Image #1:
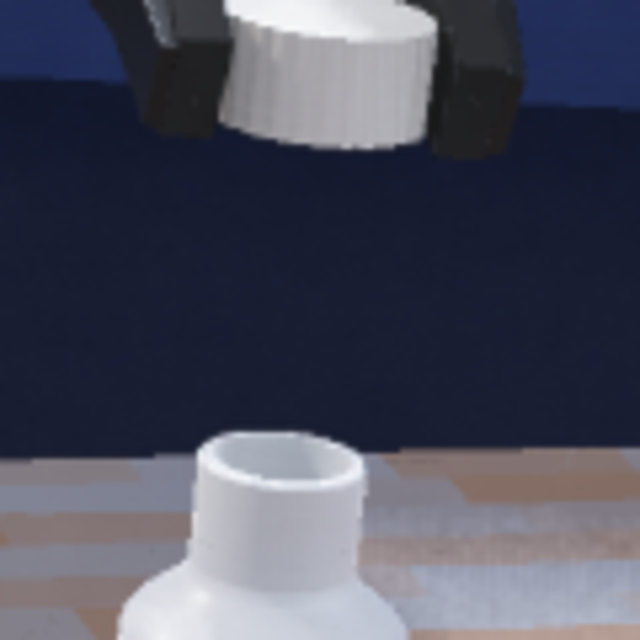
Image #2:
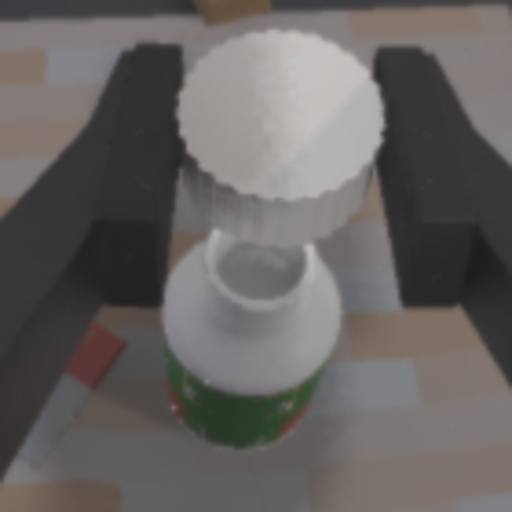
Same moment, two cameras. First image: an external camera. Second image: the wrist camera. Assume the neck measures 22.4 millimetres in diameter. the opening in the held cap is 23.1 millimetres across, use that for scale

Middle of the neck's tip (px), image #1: (283,458)
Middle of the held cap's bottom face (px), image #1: (312,118)
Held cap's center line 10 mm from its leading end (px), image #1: (323,42)
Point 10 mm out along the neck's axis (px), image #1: (290,386)
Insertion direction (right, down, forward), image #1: [-0.07, 0.90, 0.43]
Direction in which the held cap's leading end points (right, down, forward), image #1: [-0.10, 0.90, 0.41]
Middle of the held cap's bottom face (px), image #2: (276,162)
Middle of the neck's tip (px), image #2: (260,258)
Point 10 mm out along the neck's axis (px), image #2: (264,234)
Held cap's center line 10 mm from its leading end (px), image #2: (279,125)
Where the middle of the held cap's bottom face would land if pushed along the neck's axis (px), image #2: (256,285)
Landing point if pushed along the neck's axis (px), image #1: (279,443)

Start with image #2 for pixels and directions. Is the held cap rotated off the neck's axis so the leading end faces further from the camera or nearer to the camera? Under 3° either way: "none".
none

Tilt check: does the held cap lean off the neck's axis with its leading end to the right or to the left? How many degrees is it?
Right, 2°

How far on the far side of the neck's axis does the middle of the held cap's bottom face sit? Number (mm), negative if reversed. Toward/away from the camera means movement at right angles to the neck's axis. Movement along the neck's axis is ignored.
-6.0

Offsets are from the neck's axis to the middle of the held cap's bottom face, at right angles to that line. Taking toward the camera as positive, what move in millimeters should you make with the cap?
-6.0 mm

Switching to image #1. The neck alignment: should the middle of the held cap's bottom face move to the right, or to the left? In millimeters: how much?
Right, 0.7 mm
